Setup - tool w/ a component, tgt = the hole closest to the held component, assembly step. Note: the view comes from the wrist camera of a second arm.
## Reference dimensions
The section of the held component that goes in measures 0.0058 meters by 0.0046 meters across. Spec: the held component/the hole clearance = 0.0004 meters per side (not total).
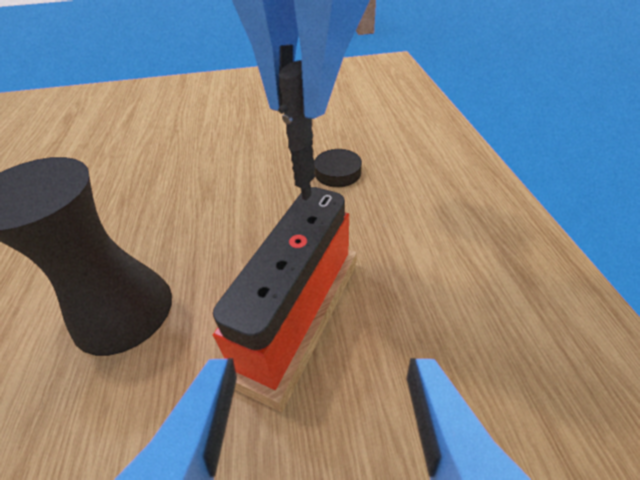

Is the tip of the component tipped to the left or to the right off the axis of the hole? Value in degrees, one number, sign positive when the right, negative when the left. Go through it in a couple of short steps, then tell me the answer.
Tip at (306, 196)
50 mm back along its center line: (298, 119)
If it were straight, that would be at (299, 111)
The difference has a component of 1.1 px to the left
At about 2.24 px/mm, that's 1.1 / 2.24 = 0.5 mm
Its back end leans asin(0.5 / 50) = 1° that way, so its tip points to the right
Final answer: 1

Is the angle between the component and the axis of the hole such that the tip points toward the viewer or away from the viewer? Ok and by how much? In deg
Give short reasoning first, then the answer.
Tip at (306, 196)
50 mm back along its center line: (298, 119)
If it were straight, that would be at (299, 111)
The difference has a component of 7.5 px toward the viewer
At about 1.1 px/mm, that's 7.5 / 1.1 = 6.8 mm
Its back end leans asin(6.8 / 50) = 8° that way, so its tip points away from the viewer
Final answer: away, 8 degrees

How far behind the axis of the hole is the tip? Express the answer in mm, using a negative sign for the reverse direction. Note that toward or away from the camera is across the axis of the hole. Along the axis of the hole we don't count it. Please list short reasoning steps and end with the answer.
Tip at (306, 196), hole at (312, 219)
Gap along the axis ≈ 17.8 mm
Pushed straight in, it lands at (308, 220)
Its miss has a component of 0.0 px toward the viewer
Scale that way ≈ 1.17 px/mm
Offset = 0.0 / 1.17 = 0.0 mm
Final answer: 0.0
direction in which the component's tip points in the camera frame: [0.04, 0.58, 0.81]
